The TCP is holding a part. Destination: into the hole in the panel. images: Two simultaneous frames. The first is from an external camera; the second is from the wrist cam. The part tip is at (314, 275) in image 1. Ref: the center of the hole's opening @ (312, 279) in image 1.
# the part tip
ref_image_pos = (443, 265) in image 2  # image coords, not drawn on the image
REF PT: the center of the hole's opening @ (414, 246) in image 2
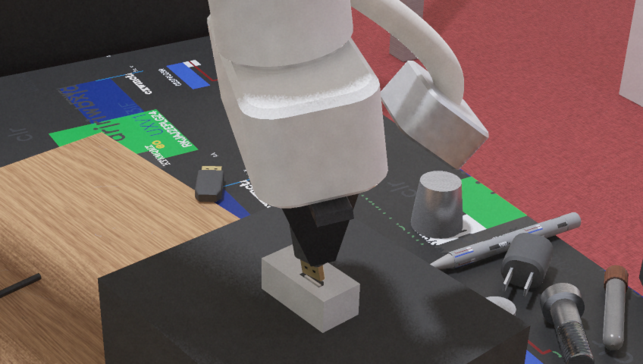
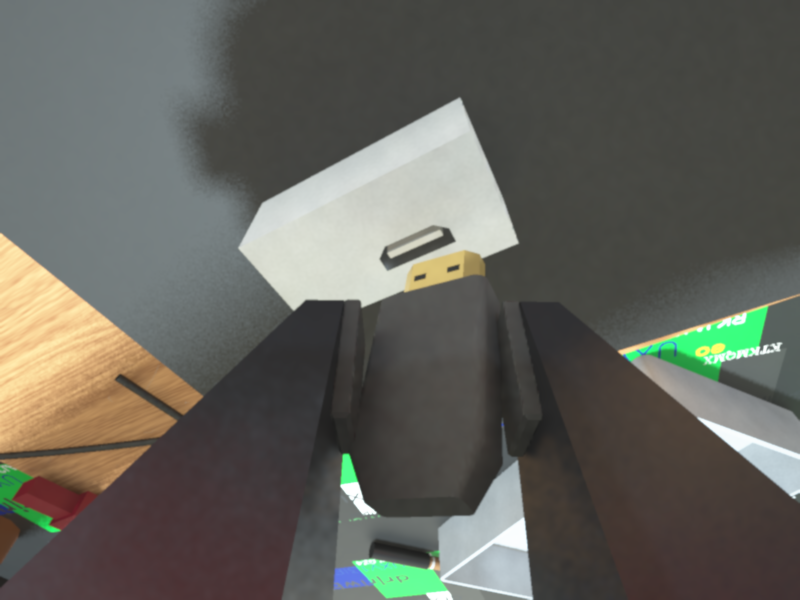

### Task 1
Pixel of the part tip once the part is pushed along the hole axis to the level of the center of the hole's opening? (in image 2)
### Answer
(441, 248)

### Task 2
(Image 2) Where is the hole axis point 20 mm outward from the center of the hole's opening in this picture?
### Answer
(416, 316)

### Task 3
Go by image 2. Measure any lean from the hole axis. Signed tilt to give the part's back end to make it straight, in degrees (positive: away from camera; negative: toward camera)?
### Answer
-7.4°

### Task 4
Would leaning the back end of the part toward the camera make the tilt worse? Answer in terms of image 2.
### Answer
No

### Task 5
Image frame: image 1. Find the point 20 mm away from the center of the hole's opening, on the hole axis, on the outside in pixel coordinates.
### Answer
(313, 244)

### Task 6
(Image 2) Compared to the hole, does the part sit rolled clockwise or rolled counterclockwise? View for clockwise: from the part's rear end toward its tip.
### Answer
Clockwise

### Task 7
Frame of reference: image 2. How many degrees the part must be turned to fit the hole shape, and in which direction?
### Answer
1.6° counterclockwise

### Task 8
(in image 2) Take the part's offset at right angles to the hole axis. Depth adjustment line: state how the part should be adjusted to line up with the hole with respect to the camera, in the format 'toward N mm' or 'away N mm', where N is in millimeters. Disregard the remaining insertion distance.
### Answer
toward 1 mm

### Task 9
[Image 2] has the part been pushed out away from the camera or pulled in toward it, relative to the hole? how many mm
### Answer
pushed out away from the camera, 1 mm

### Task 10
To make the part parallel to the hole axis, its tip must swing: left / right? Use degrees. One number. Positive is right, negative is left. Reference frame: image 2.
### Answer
-7.7

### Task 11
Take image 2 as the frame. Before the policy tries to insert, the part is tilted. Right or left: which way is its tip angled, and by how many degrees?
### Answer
Right, 7.7 degrees

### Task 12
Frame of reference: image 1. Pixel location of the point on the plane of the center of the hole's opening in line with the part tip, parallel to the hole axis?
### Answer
(314, 285)

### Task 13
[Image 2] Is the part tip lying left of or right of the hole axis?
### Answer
Right

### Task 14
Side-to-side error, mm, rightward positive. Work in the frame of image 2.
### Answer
5 mm

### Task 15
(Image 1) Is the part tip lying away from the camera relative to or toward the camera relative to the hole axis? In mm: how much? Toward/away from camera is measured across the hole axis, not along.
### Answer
5 mm toward

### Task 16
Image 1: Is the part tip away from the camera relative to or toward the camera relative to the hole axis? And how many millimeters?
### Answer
5 mm toward
